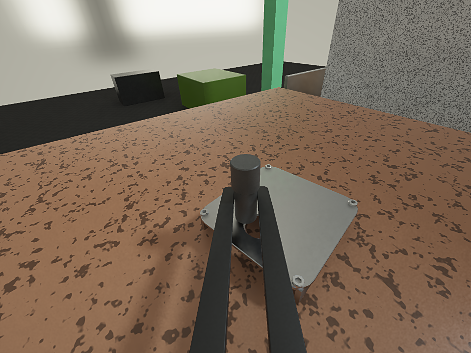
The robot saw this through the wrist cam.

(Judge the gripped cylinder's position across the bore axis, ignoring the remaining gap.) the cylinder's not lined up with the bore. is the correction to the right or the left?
to the right

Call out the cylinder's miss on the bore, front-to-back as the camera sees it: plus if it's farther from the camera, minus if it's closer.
+5.8 mm
